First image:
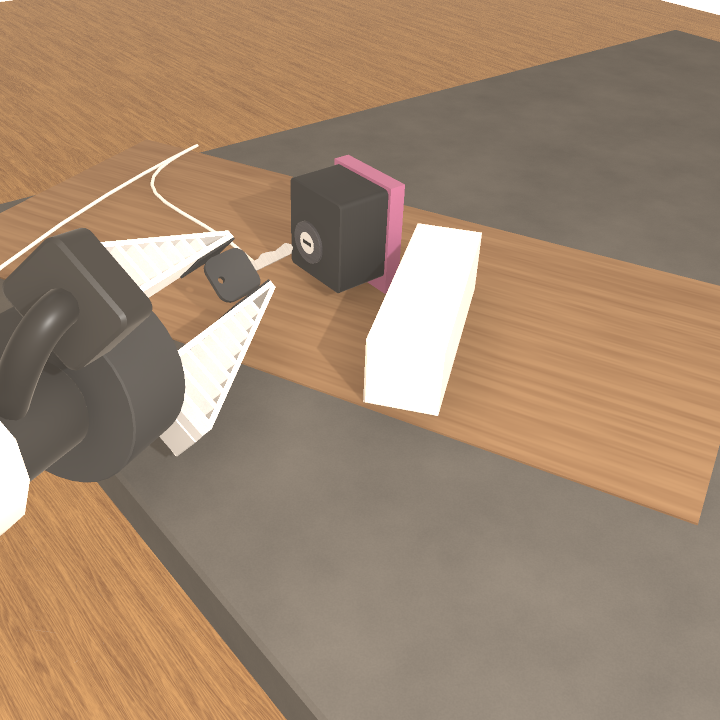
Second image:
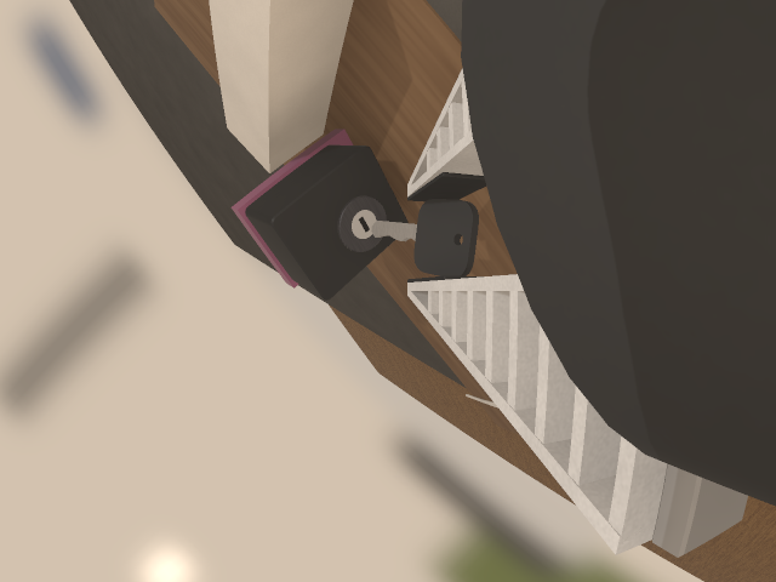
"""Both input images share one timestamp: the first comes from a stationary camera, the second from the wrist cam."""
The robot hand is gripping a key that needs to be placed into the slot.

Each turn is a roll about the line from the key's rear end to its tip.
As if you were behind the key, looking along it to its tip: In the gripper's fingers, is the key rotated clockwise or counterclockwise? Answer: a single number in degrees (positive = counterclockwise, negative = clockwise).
0
